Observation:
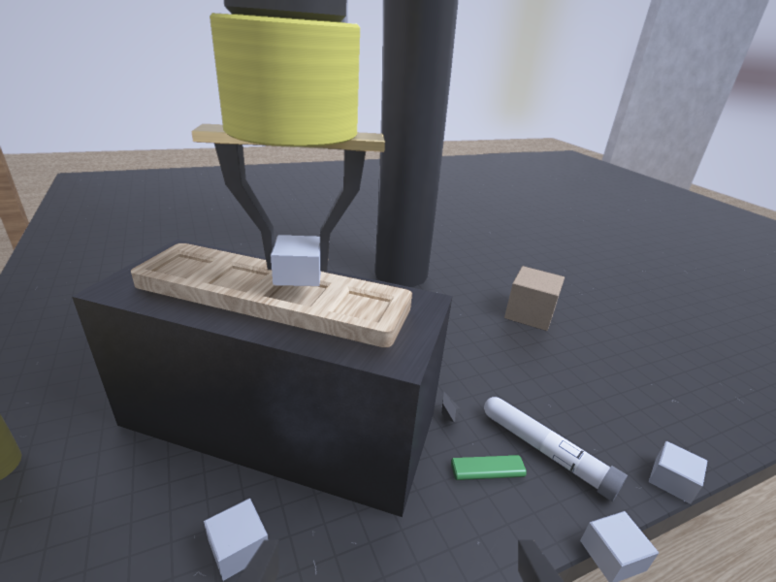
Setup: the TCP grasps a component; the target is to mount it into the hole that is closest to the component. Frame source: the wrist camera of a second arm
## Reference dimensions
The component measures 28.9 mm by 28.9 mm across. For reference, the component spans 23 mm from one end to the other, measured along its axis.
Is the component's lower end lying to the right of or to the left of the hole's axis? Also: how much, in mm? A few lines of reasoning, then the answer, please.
Lower end at [298, 275], hole at [298, 289]
Gap along the axis ≈ 9.6 mm
Pushed straight in, it lands at [299, 288]
Its miss has a component of 0.9 px to the right
Scale that way ≈ 1.52 px/mm
Offset = 0.9 / 1.52 = 0.6 mm
Answer: Right, 0.6 mm
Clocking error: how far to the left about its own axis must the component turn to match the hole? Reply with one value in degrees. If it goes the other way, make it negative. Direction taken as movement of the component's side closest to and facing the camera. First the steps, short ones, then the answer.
Across its lower end, its midline runs from [277, 275] to [319, 276]
Matched to the hole, that would run from [280, 271] to [317, 279]
So it's rolled about 21° to the right
Answer: 21
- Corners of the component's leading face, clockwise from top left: [280, 265], [320, 266], [318, 286], [274, 285]
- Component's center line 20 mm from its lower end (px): [297, 248]
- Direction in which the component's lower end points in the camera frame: [-0.07, 0.85, 0.52]
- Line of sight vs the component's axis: 61°
